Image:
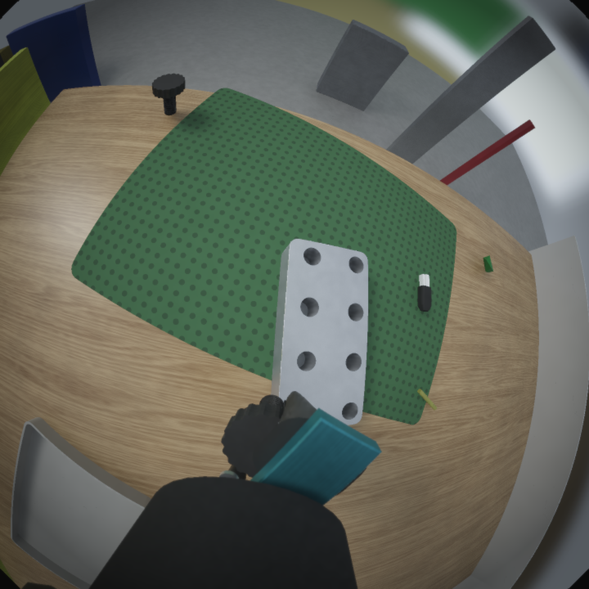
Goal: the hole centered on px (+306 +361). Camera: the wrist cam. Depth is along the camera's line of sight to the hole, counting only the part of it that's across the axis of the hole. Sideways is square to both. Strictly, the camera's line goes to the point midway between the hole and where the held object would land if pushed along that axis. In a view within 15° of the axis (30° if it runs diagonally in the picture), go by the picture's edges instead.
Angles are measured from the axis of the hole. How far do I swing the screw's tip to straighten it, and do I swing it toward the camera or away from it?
10.2°, toward the camera
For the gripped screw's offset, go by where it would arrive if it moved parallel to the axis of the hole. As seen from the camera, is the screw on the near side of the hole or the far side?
near
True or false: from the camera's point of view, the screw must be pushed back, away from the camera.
True
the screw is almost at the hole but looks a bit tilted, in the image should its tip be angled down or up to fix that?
its tip should be angled down.
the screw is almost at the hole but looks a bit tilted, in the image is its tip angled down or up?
its tip is angled up.
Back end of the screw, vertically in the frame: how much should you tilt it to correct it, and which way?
17.9°, up
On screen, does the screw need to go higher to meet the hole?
Yes
